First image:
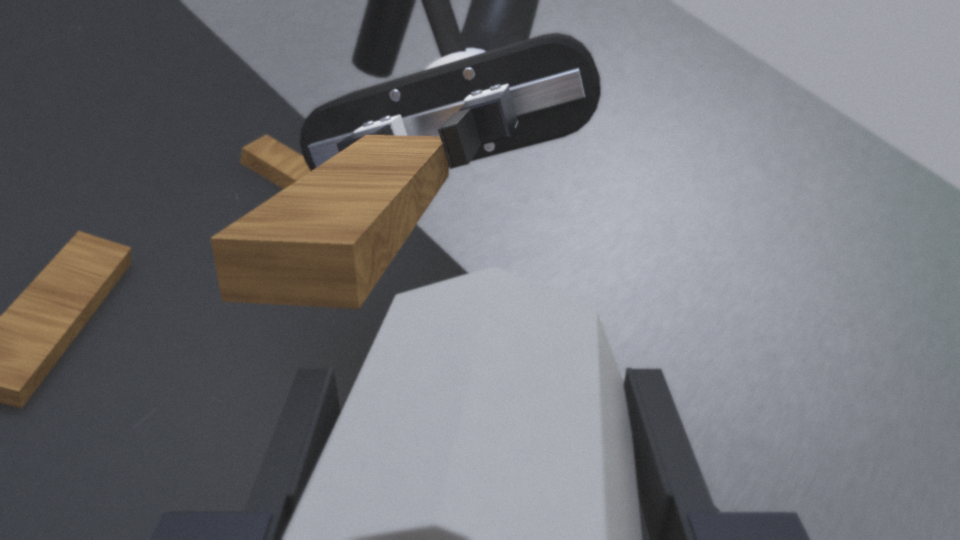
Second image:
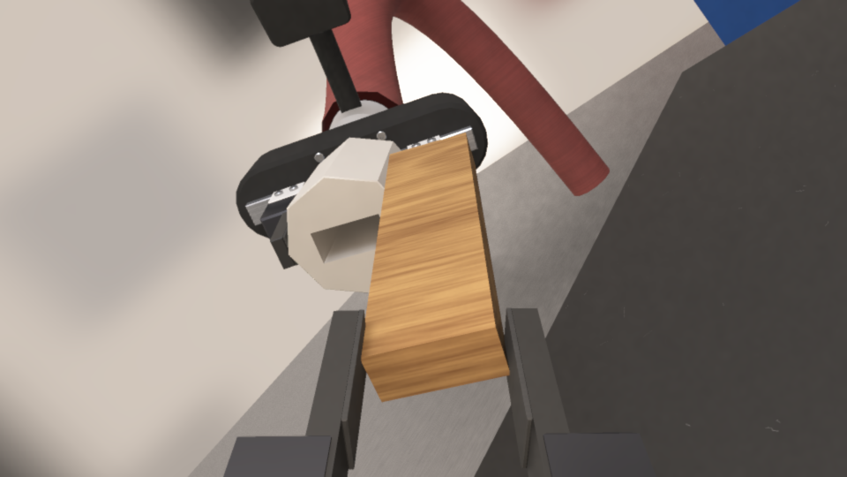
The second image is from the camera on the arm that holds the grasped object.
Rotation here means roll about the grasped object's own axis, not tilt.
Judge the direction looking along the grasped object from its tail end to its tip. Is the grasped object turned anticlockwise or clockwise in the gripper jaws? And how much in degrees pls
Anticlockwise, 16°

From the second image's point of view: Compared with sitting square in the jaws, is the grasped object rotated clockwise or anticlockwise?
Anticlockwise

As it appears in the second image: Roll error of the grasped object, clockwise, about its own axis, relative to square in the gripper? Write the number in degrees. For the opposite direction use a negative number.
-16

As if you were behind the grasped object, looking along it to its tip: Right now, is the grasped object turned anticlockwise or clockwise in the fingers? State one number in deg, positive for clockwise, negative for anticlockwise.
-16
